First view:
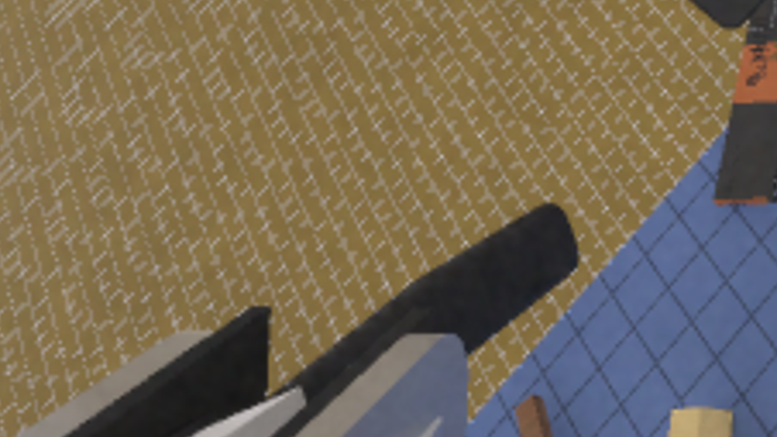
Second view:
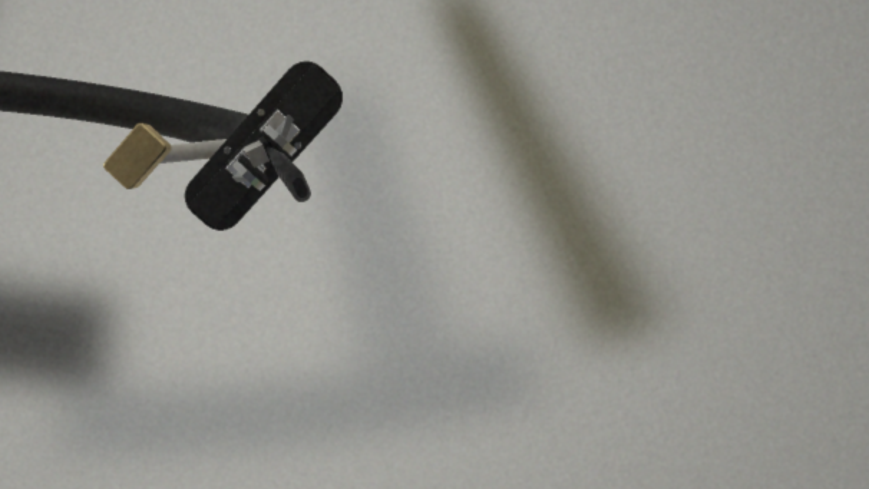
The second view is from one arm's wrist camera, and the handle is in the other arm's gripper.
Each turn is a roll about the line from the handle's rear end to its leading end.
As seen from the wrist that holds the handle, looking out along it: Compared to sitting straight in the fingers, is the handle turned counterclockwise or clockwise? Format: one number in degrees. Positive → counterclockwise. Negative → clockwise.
+24
